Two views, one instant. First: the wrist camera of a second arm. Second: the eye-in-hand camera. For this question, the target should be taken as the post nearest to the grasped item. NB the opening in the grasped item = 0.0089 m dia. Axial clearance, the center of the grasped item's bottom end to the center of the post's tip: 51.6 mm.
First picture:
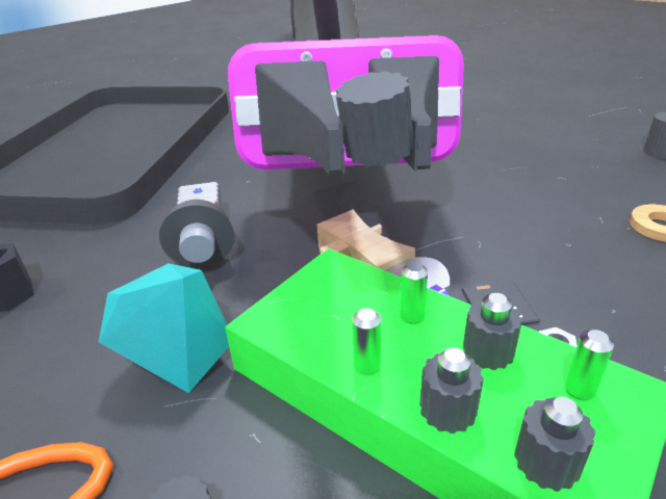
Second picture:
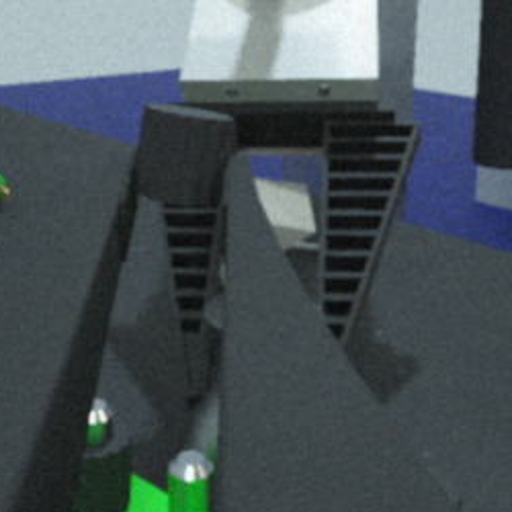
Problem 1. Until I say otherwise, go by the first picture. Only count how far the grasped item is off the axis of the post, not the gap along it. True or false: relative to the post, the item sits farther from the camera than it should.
True
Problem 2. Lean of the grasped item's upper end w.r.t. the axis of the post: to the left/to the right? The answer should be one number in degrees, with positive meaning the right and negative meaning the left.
-7
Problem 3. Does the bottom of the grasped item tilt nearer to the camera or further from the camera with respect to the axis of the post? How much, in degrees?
Further, 6°
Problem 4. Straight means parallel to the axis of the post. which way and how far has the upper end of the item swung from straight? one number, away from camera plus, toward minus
-6°
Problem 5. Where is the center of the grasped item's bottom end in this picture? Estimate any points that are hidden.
[379, 148]
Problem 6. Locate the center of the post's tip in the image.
[366, 314]
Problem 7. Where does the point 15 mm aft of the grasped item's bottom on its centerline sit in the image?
[372, 88]
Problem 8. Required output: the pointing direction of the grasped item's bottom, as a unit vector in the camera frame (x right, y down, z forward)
[0.17, 0.75, 0.64]
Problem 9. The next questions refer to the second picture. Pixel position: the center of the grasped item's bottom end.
[176, 195]
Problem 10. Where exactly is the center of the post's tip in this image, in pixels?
[191, 458]
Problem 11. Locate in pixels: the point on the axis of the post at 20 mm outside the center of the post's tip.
[193, 359]
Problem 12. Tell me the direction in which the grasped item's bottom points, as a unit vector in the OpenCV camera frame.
[-0.16, 0.99, 0.05]
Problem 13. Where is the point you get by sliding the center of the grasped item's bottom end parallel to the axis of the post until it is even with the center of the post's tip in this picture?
[170, 461]
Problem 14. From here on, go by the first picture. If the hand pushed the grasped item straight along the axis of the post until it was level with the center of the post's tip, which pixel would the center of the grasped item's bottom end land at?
[378, 311]
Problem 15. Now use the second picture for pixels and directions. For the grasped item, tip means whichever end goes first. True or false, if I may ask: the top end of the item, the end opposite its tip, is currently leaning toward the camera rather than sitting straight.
False
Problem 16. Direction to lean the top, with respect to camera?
Toward the camera.
